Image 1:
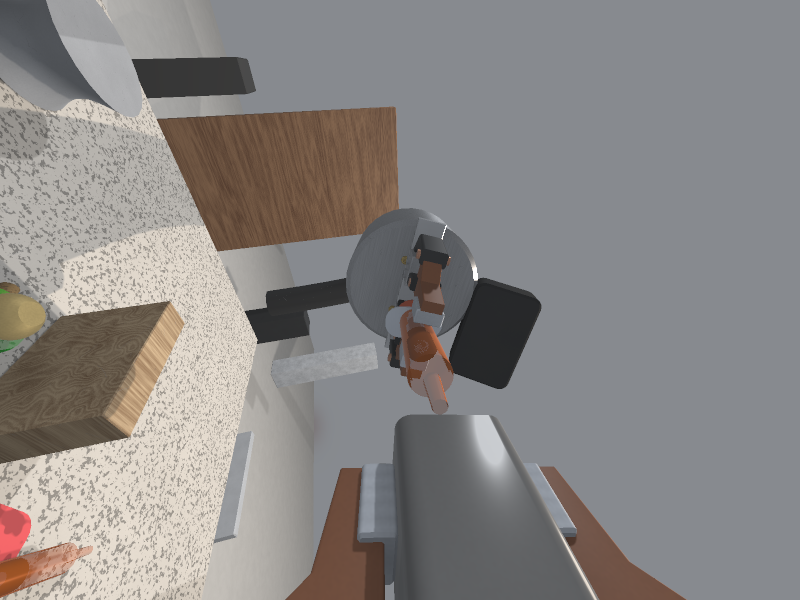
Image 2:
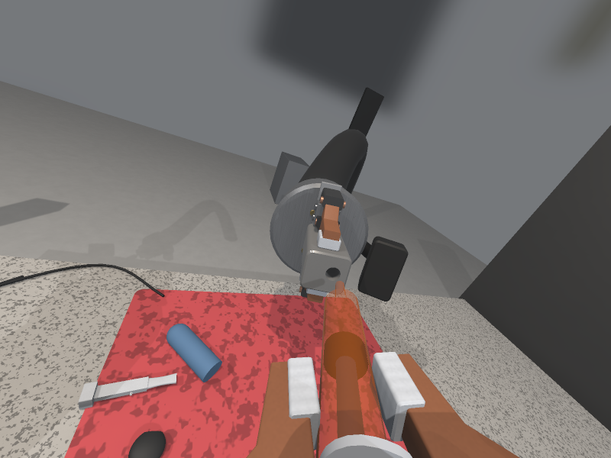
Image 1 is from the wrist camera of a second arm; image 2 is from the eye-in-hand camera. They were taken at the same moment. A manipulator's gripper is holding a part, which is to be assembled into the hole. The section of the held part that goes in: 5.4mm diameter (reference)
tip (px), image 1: x=440, y=406
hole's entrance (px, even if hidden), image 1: x=448, y=443
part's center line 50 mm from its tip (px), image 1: x=419, y=341
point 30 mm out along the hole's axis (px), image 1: x=428, y=373
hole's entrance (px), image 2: x=332, y=274
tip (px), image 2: x=339, y=284
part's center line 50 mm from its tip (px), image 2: x=345, y=365
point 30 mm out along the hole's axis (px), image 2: x=339, y=308
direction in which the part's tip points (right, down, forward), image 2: [0.11, -0.24, 0.96]
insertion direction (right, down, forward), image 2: [0.02, -0.29, 0.96]
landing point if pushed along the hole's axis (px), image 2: x=337, y=275
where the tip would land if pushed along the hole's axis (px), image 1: x=448, y=434
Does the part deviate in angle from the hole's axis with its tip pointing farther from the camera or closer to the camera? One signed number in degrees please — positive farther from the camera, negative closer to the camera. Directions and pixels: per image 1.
-6
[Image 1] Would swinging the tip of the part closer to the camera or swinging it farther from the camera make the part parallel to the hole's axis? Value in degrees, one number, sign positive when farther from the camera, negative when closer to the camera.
+6
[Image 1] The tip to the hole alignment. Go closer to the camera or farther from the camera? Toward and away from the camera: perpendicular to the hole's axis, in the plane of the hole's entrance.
farther
